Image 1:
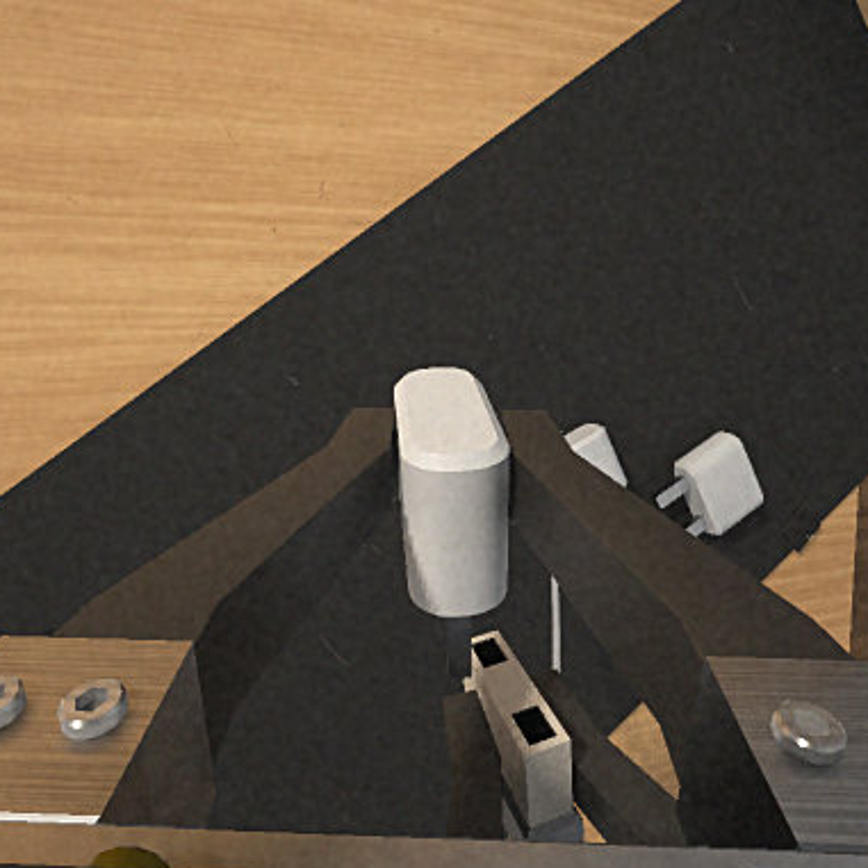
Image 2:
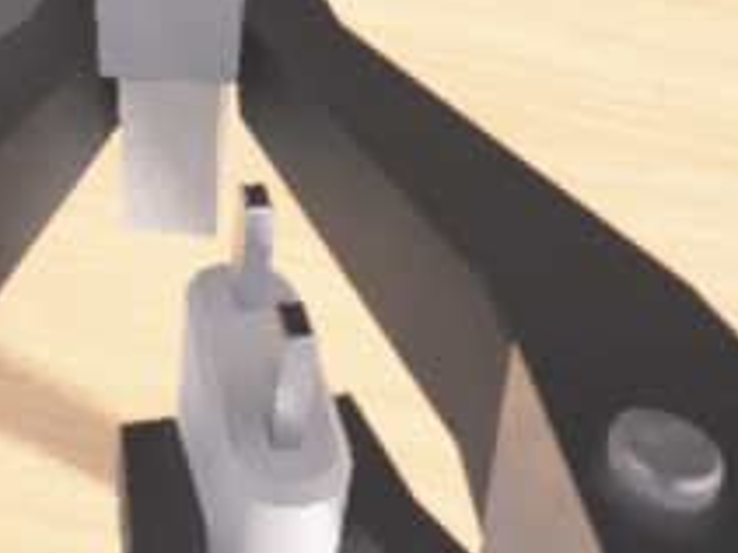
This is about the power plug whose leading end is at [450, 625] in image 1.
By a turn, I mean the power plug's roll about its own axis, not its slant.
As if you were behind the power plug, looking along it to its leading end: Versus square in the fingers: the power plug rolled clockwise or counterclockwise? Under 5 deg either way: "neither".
counterclockwise
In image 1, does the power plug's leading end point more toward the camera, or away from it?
away
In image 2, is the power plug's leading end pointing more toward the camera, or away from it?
toward
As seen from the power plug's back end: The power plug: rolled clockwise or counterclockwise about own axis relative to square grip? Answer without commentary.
counterclockwise
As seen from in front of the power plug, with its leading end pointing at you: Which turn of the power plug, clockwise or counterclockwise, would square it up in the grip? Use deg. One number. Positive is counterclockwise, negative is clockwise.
7
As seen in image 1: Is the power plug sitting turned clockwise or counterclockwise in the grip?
counterclockwise
